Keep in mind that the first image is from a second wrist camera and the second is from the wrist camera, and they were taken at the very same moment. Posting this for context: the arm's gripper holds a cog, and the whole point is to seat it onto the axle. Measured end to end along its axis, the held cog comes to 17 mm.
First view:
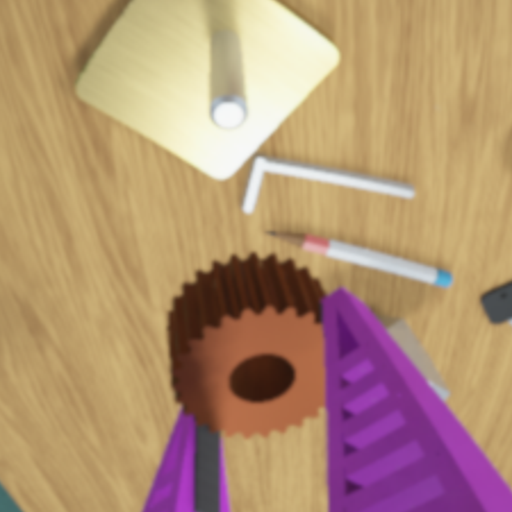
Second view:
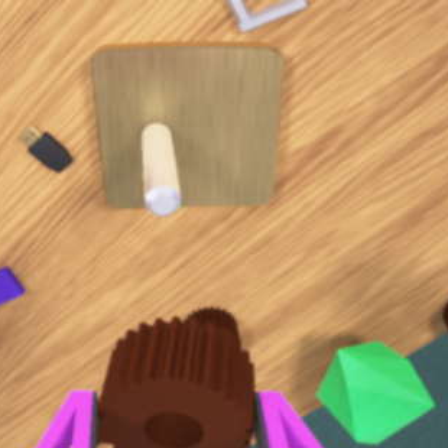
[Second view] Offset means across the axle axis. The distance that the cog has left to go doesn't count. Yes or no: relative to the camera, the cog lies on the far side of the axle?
No
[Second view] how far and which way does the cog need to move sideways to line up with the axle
1 mm left
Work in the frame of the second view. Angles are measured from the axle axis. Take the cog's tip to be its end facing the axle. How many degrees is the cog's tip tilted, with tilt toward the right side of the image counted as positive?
9°
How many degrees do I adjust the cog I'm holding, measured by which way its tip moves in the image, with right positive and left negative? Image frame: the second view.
-9°
